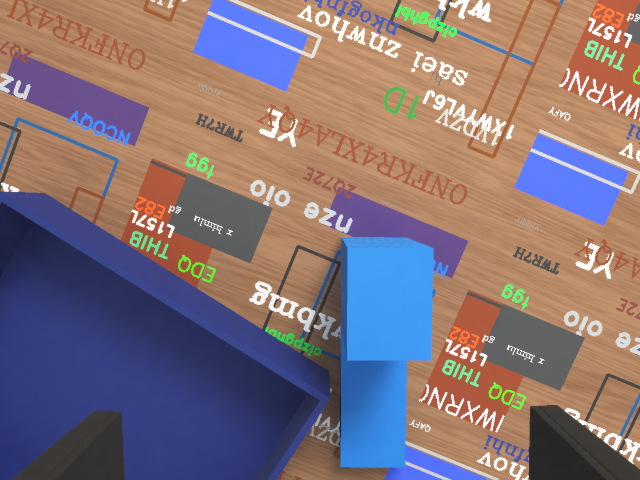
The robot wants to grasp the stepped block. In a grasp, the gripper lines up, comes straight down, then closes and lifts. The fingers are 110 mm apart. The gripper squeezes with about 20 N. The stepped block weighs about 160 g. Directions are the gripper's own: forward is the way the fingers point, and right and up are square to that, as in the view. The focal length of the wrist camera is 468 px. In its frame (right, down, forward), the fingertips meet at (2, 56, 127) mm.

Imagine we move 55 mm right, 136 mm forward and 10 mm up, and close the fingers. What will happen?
It's held firmly, and lifts cleanly.

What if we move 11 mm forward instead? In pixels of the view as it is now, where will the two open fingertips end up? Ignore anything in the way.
(139, 427) and (511, 422)

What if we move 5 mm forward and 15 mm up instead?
(129, 386) and (521, 381)

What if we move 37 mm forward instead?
(168, 392) and (482, 388)
